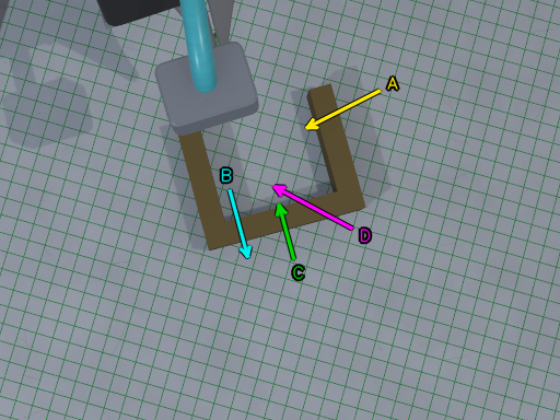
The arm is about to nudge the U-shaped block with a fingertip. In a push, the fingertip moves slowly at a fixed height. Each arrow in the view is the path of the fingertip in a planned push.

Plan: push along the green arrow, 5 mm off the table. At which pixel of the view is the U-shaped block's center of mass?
(274, 183)

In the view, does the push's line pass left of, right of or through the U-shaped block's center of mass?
Through it

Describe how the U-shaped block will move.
It slides along with almost no turn.
